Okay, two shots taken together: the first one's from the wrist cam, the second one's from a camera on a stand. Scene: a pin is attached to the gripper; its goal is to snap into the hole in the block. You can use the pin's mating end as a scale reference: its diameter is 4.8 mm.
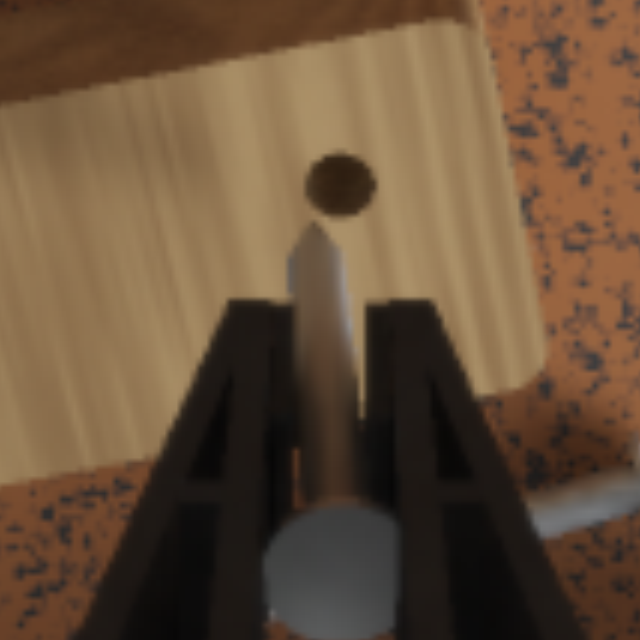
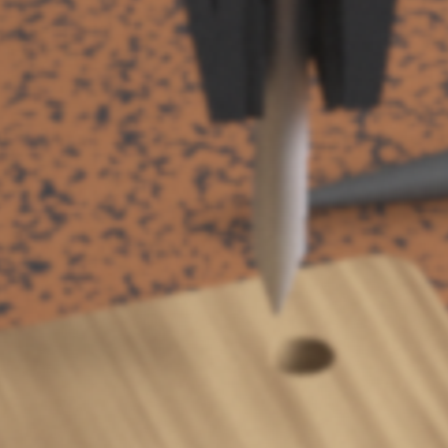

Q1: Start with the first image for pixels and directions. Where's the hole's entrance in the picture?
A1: (340,186)
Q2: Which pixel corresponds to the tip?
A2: (312,223)
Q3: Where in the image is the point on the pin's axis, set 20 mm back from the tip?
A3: (322,344)
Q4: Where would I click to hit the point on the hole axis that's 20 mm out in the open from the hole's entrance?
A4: (346,295)
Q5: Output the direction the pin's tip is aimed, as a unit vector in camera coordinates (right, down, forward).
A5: [-0.03, -0.33, 0.94]
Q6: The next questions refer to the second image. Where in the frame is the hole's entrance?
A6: (301,356)
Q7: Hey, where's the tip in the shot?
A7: (275,313)
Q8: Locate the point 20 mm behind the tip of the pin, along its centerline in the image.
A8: (280,130)
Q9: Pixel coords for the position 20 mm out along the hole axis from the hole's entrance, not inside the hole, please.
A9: (301,174)
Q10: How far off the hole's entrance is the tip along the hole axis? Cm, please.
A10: 0.6 cm
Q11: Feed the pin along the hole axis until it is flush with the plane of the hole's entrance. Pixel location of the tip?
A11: (276,363)
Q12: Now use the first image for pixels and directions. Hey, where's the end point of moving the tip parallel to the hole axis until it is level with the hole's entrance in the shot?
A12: (311,194)
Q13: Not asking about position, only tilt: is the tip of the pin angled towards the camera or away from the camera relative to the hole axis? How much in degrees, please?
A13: 1 degree towards
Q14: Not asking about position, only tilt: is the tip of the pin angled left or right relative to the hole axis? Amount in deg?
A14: 1 degree left
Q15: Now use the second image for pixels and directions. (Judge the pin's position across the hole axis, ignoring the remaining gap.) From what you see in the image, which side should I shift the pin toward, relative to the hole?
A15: The right
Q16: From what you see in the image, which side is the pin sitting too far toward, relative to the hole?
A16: The left
